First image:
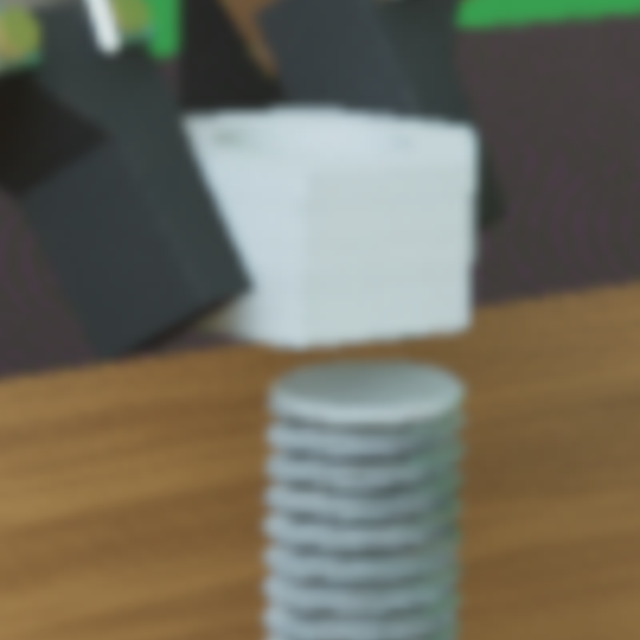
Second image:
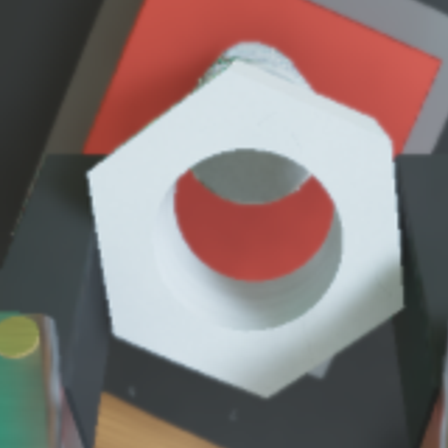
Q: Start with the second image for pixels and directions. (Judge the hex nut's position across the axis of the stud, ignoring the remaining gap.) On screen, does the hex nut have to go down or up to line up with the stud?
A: Up

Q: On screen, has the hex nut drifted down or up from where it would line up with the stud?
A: Down

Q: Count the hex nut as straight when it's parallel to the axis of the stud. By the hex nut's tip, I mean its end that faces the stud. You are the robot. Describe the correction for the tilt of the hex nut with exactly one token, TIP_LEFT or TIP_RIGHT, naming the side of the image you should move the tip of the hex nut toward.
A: TIP_LEFT

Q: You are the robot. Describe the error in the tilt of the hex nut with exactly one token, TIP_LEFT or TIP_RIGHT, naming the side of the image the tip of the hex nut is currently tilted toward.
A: TIP_RIGHT

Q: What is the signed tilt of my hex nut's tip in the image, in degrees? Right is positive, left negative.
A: 2°
